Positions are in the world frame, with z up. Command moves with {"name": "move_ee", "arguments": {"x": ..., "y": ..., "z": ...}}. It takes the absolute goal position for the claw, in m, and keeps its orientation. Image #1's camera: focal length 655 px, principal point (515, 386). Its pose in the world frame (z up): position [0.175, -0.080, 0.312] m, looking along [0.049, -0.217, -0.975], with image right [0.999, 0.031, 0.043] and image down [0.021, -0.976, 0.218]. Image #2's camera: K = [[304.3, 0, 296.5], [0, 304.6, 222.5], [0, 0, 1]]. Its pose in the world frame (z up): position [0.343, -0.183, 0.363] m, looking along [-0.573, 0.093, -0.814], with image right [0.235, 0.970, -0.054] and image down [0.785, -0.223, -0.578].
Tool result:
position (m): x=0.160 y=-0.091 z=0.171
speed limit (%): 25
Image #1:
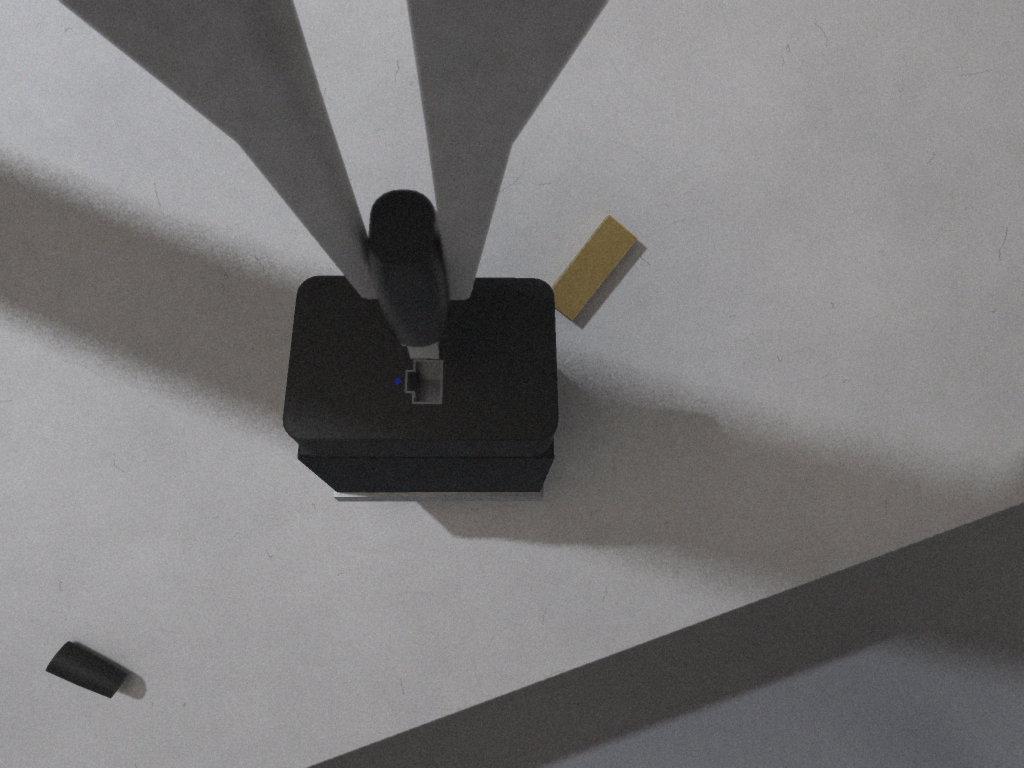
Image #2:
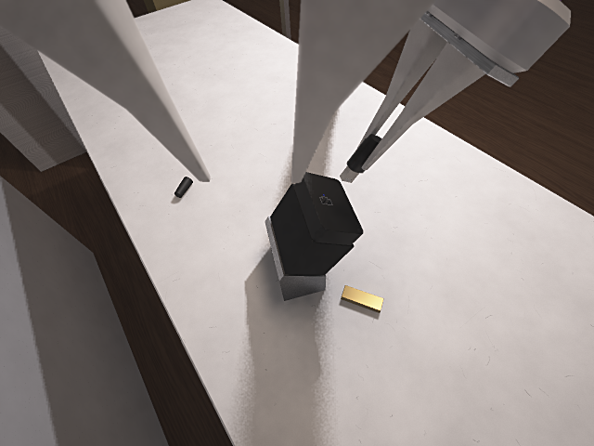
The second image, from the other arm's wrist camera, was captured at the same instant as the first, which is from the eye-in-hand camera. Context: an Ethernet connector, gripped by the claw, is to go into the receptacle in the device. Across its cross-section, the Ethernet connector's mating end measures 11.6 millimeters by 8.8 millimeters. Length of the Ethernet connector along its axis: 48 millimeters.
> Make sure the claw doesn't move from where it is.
{"name": "move_ee", "arguments": {"x": 0.160, "y": -0.091, "z": 0.171}}
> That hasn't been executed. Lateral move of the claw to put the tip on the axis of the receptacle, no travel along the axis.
{"name": "move_ee", "arguments": {"x": 0.158, "y": -0.091, "z": 0.171}}
